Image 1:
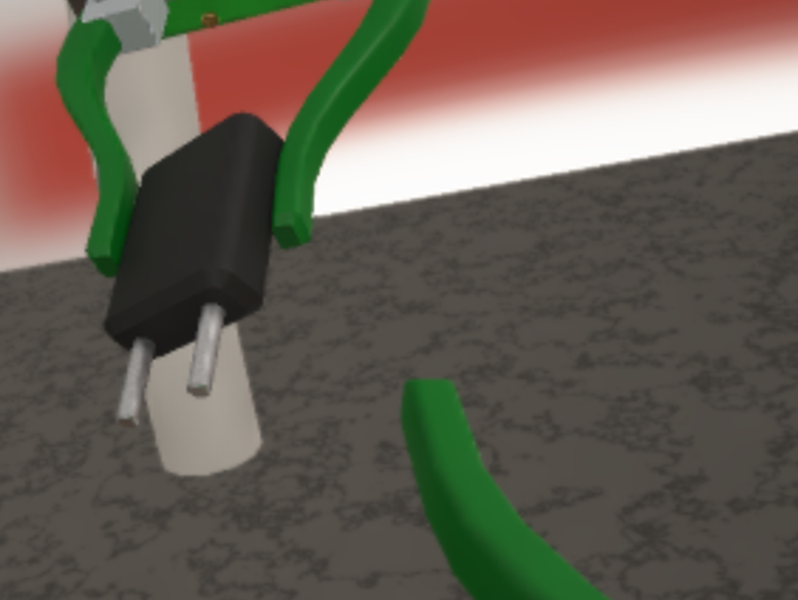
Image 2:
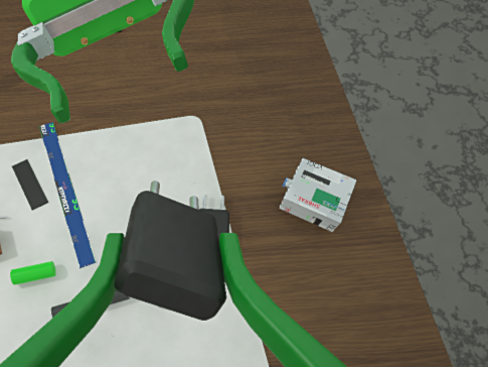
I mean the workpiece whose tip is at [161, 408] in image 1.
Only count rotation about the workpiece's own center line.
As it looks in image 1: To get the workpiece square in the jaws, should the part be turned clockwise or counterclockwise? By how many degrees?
Clockwise, 23 degrees

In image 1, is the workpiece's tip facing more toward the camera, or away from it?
Toward

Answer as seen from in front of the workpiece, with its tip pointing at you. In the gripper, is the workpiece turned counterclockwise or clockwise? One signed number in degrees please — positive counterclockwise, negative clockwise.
+23

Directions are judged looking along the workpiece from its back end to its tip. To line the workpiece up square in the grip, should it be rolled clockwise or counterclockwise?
Counterclockwise
